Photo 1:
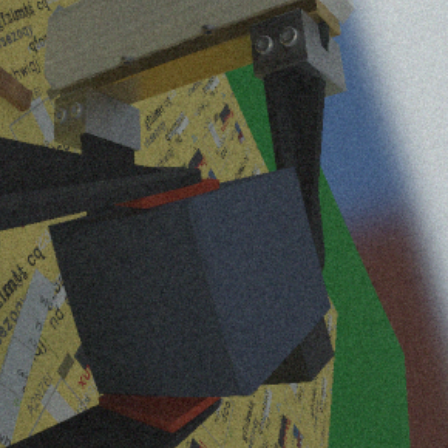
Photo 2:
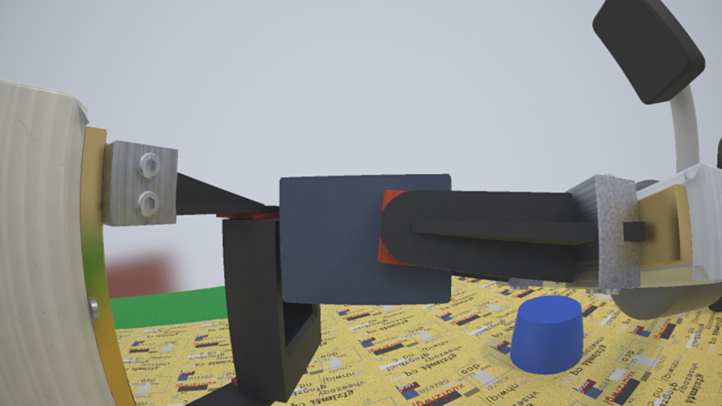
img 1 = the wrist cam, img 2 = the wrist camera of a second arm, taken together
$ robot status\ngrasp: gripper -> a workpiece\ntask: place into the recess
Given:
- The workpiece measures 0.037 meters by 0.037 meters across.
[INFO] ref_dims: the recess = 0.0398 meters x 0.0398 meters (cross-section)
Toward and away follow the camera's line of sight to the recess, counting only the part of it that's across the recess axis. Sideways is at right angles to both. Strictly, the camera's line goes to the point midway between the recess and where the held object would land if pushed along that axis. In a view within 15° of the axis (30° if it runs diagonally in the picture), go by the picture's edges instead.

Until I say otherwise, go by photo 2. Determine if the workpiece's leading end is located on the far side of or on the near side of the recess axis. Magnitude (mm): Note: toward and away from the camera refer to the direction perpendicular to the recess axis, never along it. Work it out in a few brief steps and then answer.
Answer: Photo 2: leading end at [296, 235], recess at [302, 285]
Photo 1: leading end at [249, 248], recess at [198, 296]
Let g be the gap along the axis, d the offset away from photo 2's camera, and s the offset downward in photo 2
s ≈ -18.5 mm
In photo 2 it looks -3.1 mm out along the axis: 0.96 g + 0.29 d + 0.02 s = -3.1
In photo 1 it looks -5.0 mm across the axis (down is positive): 0.88 d - 0.47 s = -5.0
Solving: g = 1.9 mm, d = -15.6 mm
Final answer: 15.6 mm to the near side
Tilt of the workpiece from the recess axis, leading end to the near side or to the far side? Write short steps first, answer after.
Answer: If it were straight, the workpiece would be seen about 71° from end-on
It's seen about 73° from end-on
Its back end leans 73 - 71 = 2° to the far side, so its leading end points to the near side
Final answer: Near side
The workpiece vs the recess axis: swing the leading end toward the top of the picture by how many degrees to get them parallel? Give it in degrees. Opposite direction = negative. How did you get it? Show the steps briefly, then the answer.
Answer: Leading end at [296, 235]
20 mm back along its center line: [353, 235]
If it were straight, that would be at [353, 237]
The difference has a component of 1.6 px toward the top of the picture
At about 2.94 px/mm, that's 1.6 / 2.94 = 0.5 mm
Its back end leans asin(0.5 / 20) = 1° that way, so its leading end points toward the bottom of the picture
Final answer: 1
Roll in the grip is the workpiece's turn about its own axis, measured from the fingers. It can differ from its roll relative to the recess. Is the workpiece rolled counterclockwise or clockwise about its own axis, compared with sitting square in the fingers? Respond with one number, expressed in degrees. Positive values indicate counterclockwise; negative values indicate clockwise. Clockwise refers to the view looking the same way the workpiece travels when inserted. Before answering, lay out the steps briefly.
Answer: Across its leading end, its midline runs from [296, 185] to [298, 284]
Square in the fingers, that would run from [299, 187] to [295, 285]
So it's rolled about 12° counterclockwise
Final answer: 12
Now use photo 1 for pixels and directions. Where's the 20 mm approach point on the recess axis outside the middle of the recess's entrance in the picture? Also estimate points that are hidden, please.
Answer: [157, 317]
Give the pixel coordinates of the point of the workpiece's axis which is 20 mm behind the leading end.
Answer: [211, 269]
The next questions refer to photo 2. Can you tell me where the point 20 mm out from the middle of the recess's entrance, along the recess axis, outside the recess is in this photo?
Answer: [352, 288]
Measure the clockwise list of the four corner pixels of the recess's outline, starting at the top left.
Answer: [283, 242], [314, 231], [316, 314], [288, 352]
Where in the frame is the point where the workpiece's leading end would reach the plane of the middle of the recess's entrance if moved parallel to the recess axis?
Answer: [291, 235]
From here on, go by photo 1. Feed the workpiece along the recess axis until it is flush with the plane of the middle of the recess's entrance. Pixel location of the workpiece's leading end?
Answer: [252, 247]
